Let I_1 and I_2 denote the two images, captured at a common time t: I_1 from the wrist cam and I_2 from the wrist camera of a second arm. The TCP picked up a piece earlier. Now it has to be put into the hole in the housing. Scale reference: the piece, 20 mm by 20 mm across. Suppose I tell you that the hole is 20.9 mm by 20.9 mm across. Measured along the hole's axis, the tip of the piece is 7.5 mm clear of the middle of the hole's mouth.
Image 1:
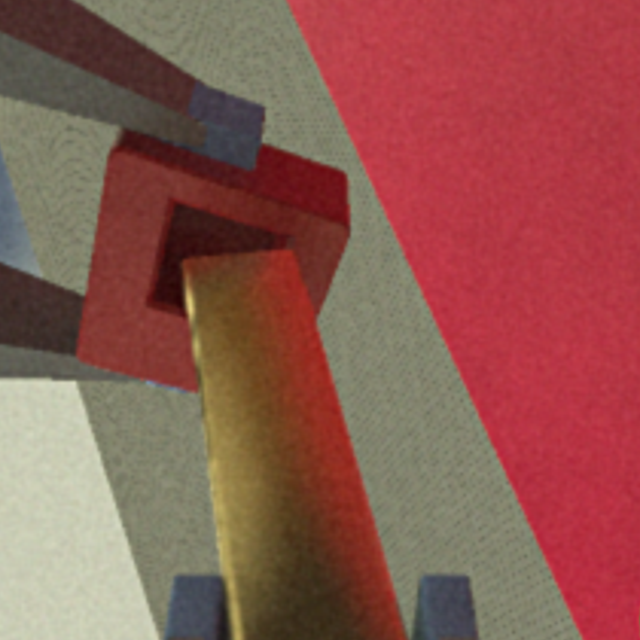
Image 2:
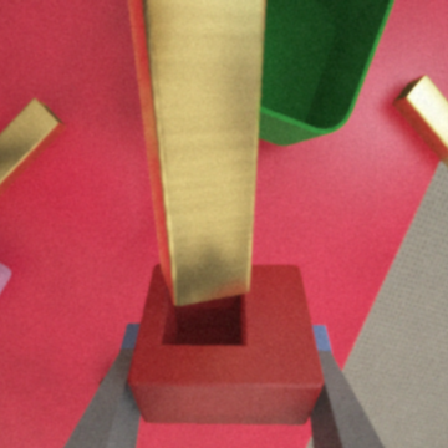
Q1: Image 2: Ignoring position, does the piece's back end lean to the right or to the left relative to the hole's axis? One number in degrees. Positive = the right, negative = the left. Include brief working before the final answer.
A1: Tip at [203, 278]
50 mm back along its center line: [194, 49]
If it were straight, that would be at [191, 56]
The difference has a component of 3.7 px to the right
At about 5.74 px/mm, that's 3.7 / 5.74 = 0.6 mm
Its back end leans asin(0.6 / 50) = 1° that way, so its tip points to the left
=> 1
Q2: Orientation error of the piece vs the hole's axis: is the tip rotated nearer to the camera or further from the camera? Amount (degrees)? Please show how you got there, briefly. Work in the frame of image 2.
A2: If it were straight, the piece would be seen about 47° from end-on
It's seen about 57° from end-on
Its back end leans 57 - 47 = 10° further from the camera, so its tip points nearer to the camera
=> Nearer, 10 deg
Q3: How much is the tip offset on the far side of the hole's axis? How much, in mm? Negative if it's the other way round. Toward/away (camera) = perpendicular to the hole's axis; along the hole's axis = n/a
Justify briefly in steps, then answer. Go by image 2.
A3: Image 2: tip at [203, 278], hole at [203, 311]
Image 1: tip at [243, 302], hole at [218, 272]
Let g be the gap along the axis, d the offset away from image 2's camera, and s the offset to the right in image 2
s ≈ 0.4 mm
In image 2 it looks 8.9 mm out along the axis: 0.66 g + 0.75 d = 8.9
In image 1 it looks 5.2 mm across the axis (right is positive): 1.0 d - 0.01 s = 5.2
Solving: g = 7.6 mm, d = 5.2 mm
=> 5.2
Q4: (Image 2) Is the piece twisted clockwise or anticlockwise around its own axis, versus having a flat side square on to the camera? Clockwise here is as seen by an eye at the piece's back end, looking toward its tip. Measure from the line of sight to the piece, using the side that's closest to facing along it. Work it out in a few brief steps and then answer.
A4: Across its tip, its midline runs from [166, 284] to [238, 272]
Square to the camera, that would run from [166, 279] to [240, 277]
So it's rolled about 14° anticlockwise
=> Anticlockwise
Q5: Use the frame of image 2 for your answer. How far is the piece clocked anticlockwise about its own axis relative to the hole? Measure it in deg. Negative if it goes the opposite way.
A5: 19
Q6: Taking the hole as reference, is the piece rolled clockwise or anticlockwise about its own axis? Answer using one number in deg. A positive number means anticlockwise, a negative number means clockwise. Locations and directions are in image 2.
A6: 19
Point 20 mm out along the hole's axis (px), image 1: [208, 334]
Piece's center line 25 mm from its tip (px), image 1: [261, 392]
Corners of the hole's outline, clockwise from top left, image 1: [173, 204], [288, 240], [257, 333], [151, 303]
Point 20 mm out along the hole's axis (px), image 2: [200, 254]
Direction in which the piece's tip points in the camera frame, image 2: [0.00, 0.81, 0.59]
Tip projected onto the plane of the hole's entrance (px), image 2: [204, 297]
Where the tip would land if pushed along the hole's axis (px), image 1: [245, 280]
